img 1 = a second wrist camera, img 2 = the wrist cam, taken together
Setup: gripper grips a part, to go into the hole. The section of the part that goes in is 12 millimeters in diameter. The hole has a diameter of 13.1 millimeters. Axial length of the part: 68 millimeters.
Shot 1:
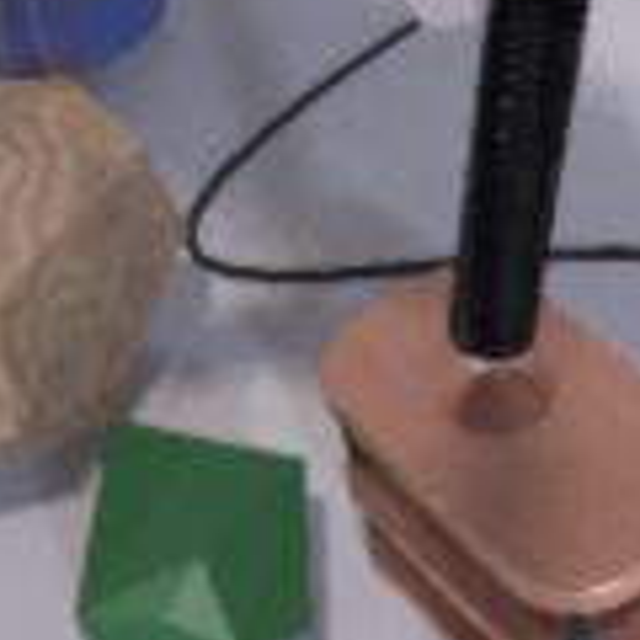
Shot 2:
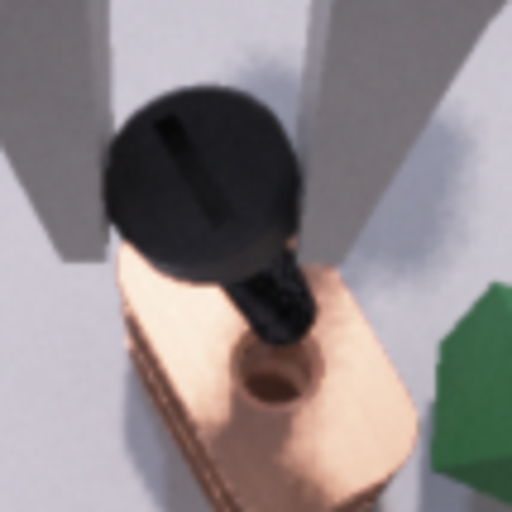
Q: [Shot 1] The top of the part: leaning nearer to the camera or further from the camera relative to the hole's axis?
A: further
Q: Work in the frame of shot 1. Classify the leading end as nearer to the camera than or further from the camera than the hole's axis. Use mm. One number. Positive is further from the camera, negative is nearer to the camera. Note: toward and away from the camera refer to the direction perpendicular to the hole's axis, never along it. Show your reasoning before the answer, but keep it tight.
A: Shot 1: leading end at (491, 335), hole at (496, 391)
Shot 2: leading end at (283, 313), hole at (277, 366)
Let g be the gap along the axis, d the offset away from shot 1's camera, and s the offset to the right in shot 1
s ≈ 0.3 mm
In shot 1 it looks 7.4 mm out along the axis: 0.66 g + 0.75 d = 7.4
In shot 2 it looks 8.8 mm out along the axis: 0.3 g - 0.95 d - 0.12 s = 8.8
Solving: g = 16.0 mm, d = -4.2 mm
=> -4.2
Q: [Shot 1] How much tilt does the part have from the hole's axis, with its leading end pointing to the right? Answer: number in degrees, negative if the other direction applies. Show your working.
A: Leading end at (491, 335)
30 mm back along its center line: (518, 141)
If it were straight, that would be at (467, 159)
The difference has a component of 53.1 px to the right
At about 8.47 px/mm, that's 53.1 / 8.47 = 6.3 mm
Its top leans asin(6.3 / 30) = 12° that way, so its leading end points to the left
=> -12
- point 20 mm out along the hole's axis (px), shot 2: (284, 329)
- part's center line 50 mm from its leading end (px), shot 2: (224, 218)
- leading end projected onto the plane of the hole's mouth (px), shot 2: (277, 342)
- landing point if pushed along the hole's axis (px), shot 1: (502, 413)
